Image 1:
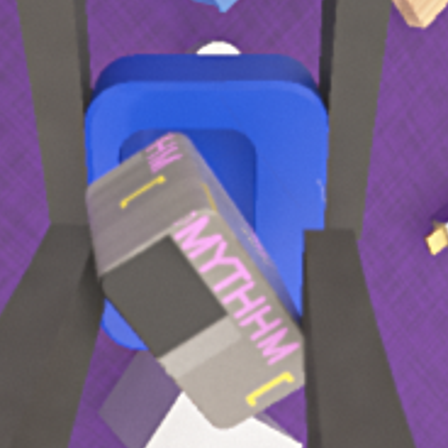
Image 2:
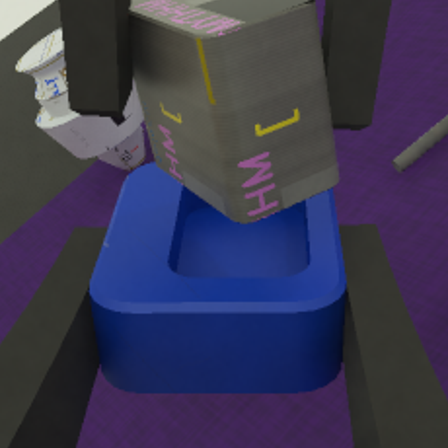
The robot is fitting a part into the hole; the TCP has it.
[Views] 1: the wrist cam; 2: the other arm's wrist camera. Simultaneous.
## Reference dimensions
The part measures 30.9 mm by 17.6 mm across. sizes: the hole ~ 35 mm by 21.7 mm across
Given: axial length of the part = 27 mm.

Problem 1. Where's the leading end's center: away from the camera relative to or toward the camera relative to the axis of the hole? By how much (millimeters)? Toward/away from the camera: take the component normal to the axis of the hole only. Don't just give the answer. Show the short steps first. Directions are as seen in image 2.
Image 2: leading end at [242, 172], hole at [241, 218]
Image 1: leading end at [185, 235], hole at [189, 230]
Let g be the gap along the axis, d the offset away from image 2's camera, and s the offset to the right in image 2
s ≈ 0.3 mm
In image 2 it looks 7.1 mm out along the axis: 0.87 g + 0.5 d = 7.1
In image 1 it looks 0.8 mm out along the axis: 0.44 g + 0.9 d + 0.06 s = 0.8
Solving: g = 10.7 mm, d = -4.3 mm
Answer: toward, 4.3 mm
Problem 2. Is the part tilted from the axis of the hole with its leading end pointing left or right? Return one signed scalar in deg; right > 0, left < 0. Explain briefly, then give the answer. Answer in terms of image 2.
Leading end at [242, 172]
20 mm back along its center line: [216, 46]
If it were straight, that would be at [238, 45]
The difference has a component of 21.7 px left
At about 7.07 px/mm, that's 21.7 / 7.07 = 3.1 mm
Its rear end leans asin(3.1 / 20) = 9° that way, so its leading end points right
Answer: 9
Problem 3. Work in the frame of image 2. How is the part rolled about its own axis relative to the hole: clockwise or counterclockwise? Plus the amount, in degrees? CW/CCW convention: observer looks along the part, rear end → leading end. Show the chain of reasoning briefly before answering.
Across its leading end, its midline runs from [192, 193] to [290, 152]
Matched to the hole, that would run from [186, 180] to [299, 163]
So it's rolled about 31° counterclockwise
Answer: counterclockwise, 31 degrees
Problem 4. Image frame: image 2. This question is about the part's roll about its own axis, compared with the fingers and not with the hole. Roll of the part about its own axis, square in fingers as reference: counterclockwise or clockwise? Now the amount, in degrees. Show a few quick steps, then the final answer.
Across its leading end, its midline runs from [192, 193] to [290, 152]
Square in the fingers, that would run from [186, 180] to [299, 163]
So it's rolled about 31° counterclockwise
Answer: counterclockwise, 31 degrees
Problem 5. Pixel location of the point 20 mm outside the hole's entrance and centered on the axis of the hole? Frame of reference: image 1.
[189, 291]
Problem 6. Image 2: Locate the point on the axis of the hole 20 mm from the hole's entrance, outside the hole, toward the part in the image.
[237, 104]
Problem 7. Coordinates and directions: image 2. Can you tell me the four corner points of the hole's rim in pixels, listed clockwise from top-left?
[185, 171], [303, 170], [312, 277], [164, 278]
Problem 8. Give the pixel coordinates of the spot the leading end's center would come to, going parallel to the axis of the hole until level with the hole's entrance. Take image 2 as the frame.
[244, 231]
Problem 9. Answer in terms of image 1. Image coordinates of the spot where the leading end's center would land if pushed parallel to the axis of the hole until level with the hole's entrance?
[185, 206]
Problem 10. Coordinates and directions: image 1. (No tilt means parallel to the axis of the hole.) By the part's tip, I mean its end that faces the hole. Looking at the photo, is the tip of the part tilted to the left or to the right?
To the left.
